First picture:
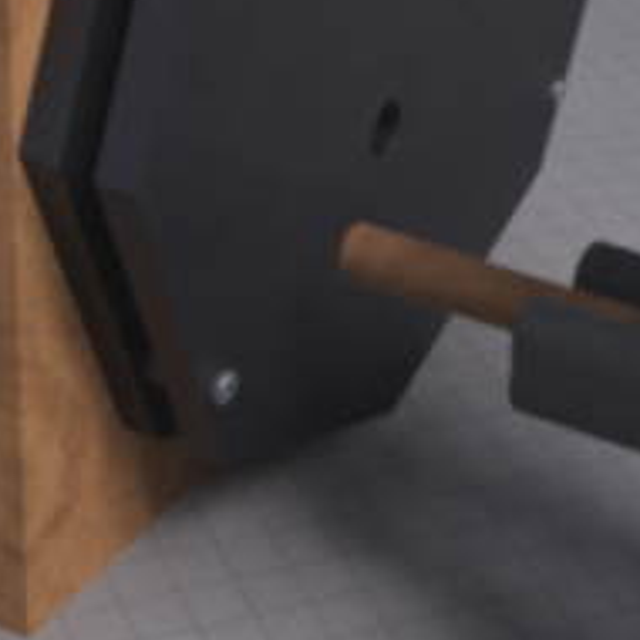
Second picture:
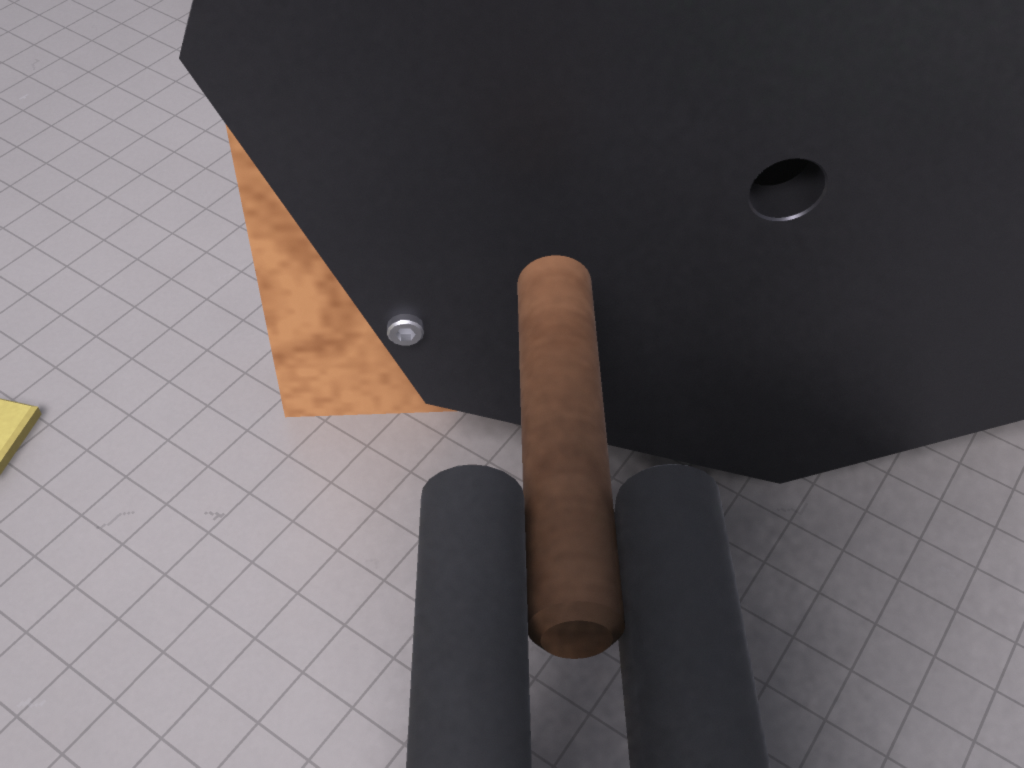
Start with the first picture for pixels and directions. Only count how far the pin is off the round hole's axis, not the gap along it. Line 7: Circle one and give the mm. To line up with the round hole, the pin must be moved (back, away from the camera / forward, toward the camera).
Back, away from the camera, 20 mm

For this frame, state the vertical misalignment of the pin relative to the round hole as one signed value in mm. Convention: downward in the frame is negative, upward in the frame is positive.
-17 mm

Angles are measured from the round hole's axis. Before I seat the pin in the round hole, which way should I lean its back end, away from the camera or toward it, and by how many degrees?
Away from the camera, by 5 degrees.
